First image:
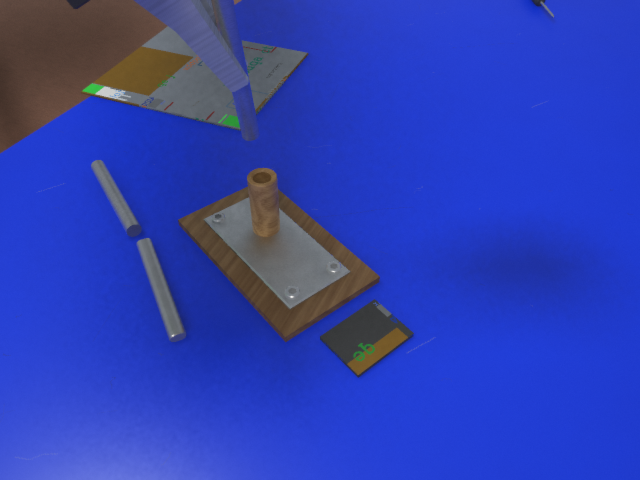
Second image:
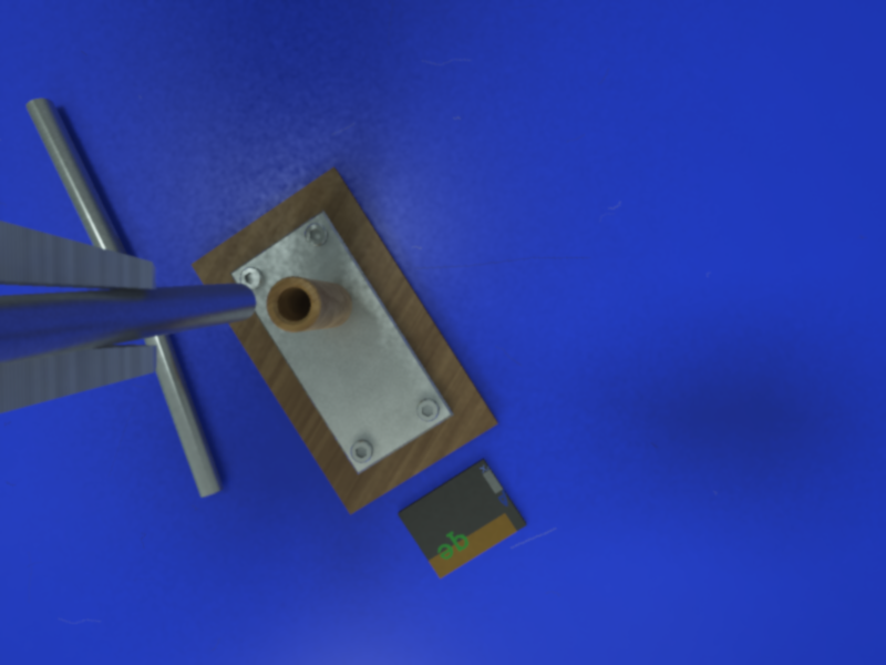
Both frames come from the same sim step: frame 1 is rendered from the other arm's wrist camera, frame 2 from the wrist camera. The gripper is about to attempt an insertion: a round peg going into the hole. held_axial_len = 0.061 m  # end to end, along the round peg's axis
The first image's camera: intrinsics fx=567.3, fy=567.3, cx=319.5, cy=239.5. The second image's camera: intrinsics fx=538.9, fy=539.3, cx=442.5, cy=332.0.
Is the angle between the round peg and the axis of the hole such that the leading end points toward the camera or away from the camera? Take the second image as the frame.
Toward

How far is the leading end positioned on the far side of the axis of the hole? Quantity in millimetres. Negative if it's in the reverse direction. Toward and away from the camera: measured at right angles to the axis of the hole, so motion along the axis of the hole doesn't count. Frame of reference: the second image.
+3.2

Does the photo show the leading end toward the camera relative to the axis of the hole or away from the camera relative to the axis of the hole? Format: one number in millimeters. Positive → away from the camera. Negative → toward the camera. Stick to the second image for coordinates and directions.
+3.2
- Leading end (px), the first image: (250, 135)
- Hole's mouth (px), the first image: (262, 176)
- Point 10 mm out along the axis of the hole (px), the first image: (260, 158)
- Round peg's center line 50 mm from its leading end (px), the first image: (227, 25)
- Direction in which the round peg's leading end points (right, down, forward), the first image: [0.07, 0.64, 0.76]
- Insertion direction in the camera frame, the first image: [0.00, 0.71, 0.71]
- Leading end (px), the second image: (238, 301)
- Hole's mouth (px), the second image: (292, 304)
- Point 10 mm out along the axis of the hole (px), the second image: (277, 303)
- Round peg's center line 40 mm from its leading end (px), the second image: (72, 321)
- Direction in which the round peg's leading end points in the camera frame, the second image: [0.16, -0.12, 0.98]
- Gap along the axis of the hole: 22.3 mm
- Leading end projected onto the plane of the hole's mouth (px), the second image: (280, 303)
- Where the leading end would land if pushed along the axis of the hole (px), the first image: (254, 176)
